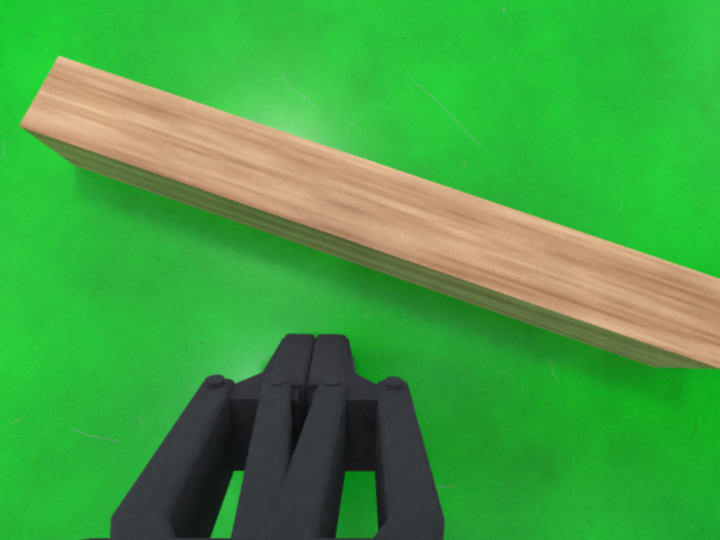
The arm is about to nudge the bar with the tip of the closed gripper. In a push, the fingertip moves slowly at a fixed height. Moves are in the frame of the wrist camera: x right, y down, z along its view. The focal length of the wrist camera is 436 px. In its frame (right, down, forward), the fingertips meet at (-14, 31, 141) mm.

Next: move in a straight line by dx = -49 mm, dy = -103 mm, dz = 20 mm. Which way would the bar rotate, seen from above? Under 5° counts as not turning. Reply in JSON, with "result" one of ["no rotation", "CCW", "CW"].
{"result": "CW"}

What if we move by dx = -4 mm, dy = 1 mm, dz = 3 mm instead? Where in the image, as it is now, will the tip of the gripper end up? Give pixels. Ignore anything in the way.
(303, 367)
